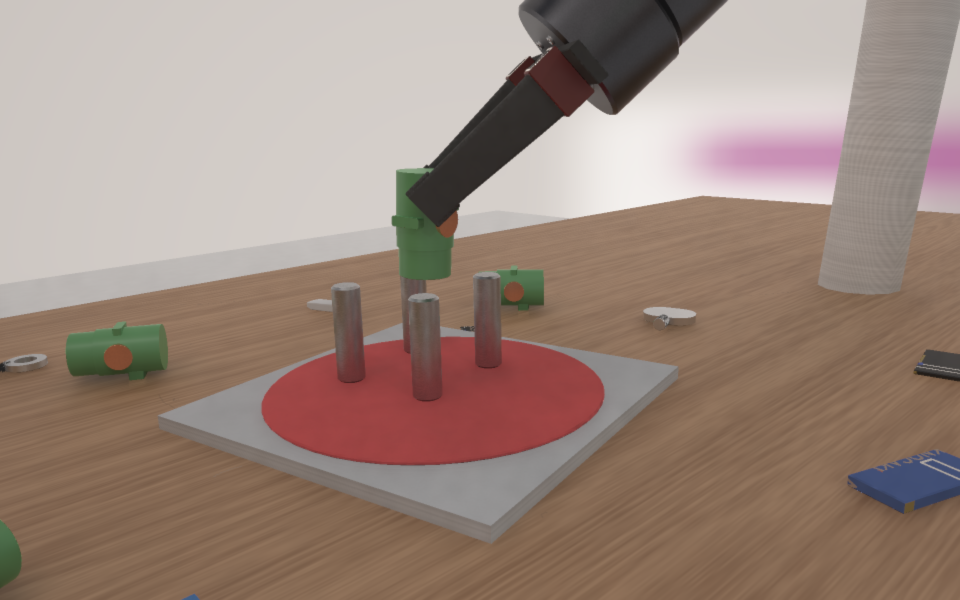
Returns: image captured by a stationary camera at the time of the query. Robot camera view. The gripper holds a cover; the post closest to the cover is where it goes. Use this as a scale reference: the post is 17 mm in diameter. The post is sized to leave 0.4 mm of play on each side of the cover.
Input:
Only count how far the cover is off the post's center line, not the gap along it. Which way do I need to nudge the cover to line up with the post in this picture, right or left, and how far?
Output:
Left, 1.4 mm
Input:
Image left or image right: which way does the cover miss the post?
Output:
Image right
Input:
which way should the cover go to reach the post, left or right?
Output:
left
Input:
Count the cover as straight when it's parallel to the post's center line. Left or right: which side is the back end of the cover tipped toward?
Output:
Right
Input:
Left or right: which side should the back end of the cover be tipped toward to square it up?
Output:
Left
